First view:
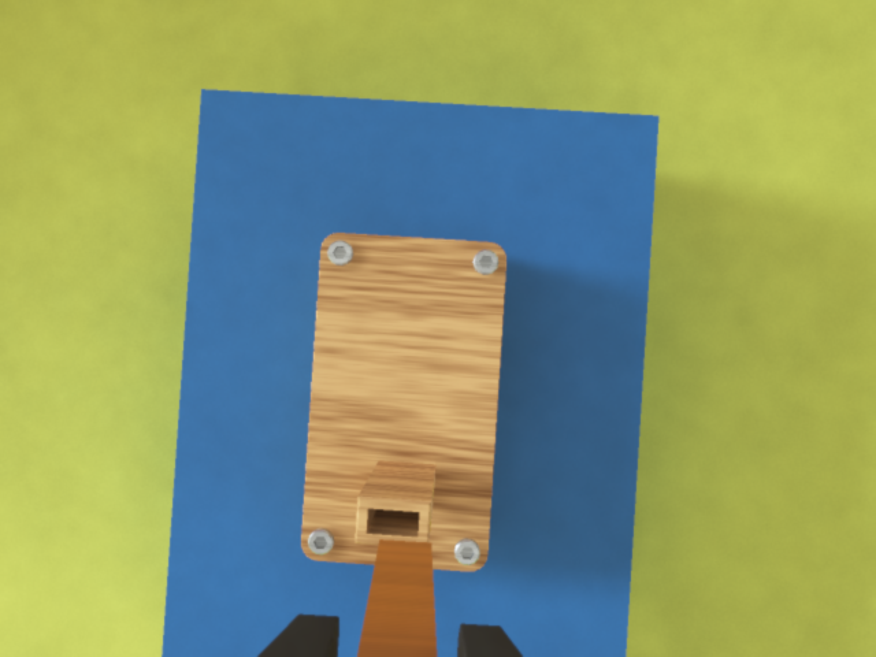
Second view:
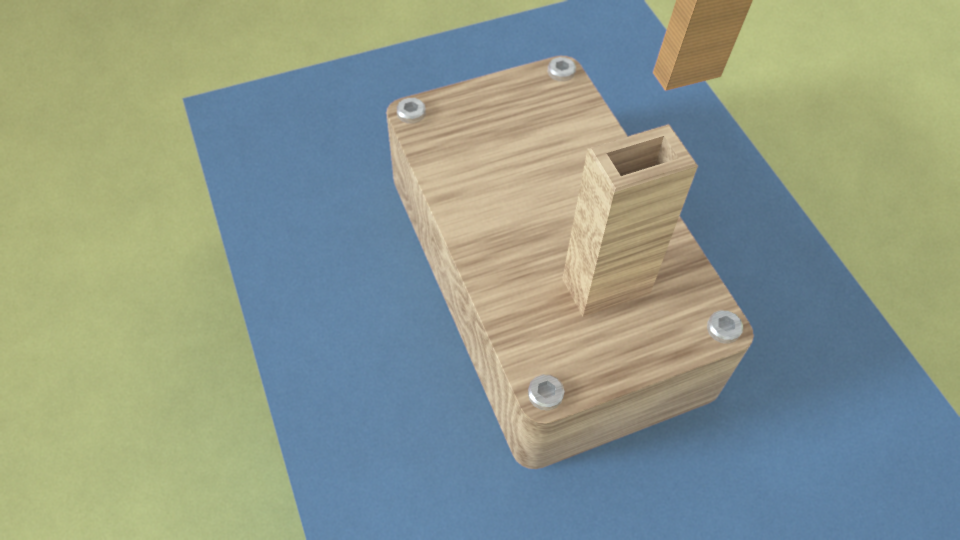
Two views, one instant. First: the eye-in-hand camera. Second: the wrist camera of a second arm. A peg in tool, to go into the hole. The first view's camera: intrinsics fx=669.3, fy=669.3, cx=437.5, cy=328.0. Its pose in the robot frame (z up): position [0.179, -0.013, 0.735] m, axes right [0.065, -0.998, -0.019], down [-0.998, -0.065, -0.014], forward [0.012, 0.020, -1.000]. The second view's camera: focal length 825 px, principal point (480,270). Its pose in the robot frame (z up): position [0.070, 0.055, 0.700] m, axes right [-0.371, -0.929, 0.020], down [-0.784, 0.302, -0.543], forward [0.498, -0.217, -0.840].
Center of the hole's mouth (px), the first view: (392,522)
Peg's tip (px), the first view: (404,551)
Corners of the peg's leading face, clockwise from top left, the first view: (379,539), (431,542), (429,564), (378,560)
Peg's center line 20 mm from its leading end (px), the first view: (401,596)
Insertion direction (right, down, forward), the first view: [0.02, 0.01, 1.00]
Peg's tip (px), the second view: (687,74)
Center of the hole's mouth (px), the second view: (642,155)
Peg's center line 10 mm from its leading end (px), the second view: (707,19)
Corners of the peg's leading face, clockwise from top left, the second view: (652,72), (707,59), (721,77), (665,90)
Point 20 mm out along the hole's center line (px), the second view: (669,61)
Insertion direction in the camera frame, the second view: [-0.02, 0.54, 0.84]
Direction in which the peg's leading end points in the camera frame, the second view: [-0.07, 0.55, 0.83]
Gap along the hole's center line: 17 mm
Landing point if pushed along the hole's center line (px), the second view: (663,150)
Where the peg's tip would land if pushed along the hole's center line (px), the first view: (410,525)
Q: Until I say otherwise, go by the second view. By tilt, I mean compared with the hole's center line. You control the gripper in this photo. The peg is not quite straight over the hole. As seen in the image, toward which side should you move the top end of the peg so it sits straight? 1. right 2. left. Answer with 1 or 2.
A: 2
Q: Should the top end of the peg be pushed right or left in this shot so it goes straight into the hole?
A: Left.
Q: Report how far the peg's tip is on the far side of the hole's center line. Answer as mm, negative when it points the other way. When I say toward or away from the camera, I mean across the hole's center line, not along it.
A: 2
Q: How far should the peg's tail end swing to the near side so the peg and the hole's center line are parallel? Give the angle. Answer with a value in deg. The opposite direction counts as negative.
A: 1
